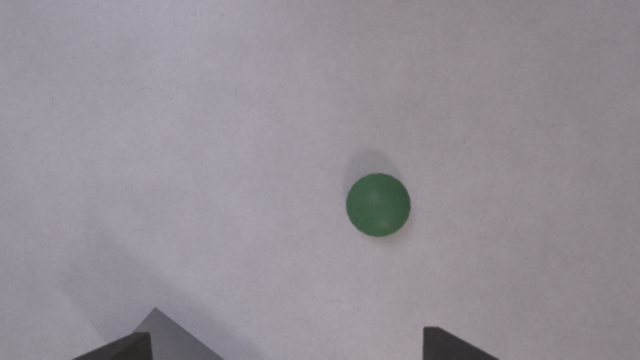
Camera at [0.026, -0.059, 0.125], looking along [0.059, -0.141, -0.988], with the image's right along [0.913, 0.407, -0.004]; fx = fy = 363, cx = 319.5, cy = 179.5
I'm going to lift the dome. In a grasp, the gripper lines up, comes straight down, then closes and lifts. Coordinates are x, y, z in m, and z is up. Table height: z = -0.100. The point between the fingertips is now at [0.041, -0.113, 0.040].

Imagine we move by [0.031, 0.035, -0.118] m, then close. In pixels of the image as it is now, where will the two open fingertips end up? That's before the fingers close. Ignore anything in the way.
[320, 191] and [442, 188]

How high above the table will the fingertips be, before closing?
0.023 m

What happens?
The fingers miss it, and close on air.

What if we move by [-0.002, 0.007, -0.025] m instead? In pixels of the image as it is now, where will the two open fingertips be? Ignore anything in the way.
[189, 278] and [405, 274]
